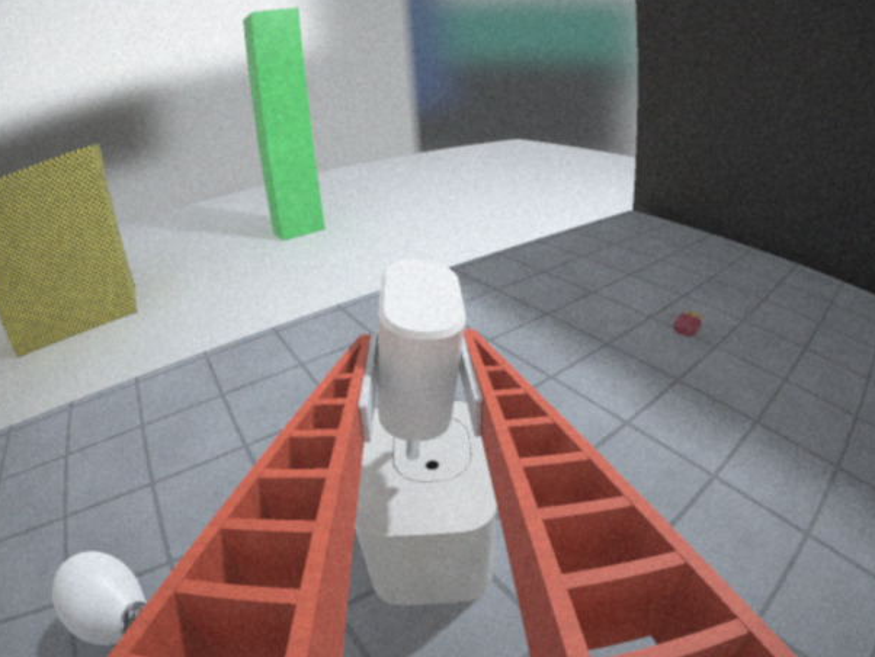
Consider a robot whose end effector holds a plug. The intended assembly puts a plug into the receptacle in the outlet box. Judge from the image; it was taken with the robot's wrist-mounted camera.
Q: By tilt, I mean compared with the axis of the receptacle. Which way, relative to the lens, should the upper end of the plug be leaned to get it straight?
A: Away from the lens

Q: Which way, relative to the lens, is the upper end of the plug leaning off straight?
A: Toward the lens

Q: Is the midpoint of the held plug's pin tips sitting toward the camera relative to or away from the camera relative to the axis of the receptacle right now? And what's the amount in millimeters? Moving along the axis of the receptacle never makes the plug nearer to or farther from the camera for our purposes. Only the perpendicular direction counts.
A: Toward, 4 mm

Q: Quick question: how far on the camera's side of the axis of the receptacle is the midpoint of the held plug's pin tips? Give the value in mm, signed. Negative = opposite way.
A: +4

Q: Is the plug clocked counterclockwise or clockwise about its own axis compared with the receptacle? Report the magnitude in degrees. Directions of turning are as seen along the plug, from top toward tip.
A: Counterclockwise, 1°

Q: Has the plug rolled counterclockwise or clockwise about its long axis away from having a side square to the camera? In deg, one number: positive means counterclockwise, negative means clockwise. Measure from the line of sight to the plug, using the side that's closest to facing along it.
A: +4
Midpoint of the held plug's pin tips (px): [411, 435]
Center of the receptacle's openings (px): [431, 446]
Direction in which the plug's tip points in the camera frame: [-0.07, 0.83, 0.56]
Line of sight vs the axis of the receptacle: 46°
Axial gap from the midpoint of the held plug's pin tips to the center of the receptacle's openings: 11 mm
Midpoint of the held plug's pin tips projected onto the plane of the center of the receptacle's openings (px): [414, 456]
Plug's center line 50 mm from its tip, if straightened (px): [396, 305]
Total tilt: 9°
